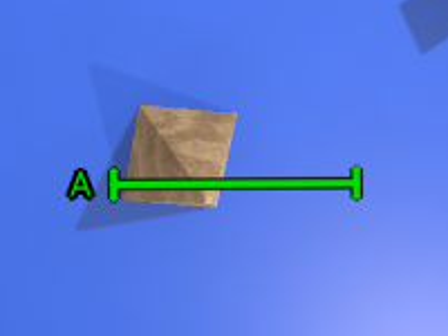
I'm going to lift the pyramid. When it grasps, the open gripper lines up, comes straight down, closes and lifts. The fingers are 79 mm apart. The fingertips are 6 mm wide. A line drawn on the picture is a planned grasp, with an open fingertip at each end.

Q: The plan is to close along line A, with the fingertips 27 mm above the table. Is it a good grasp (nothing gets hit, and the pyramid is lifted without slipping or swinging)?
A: Yes.
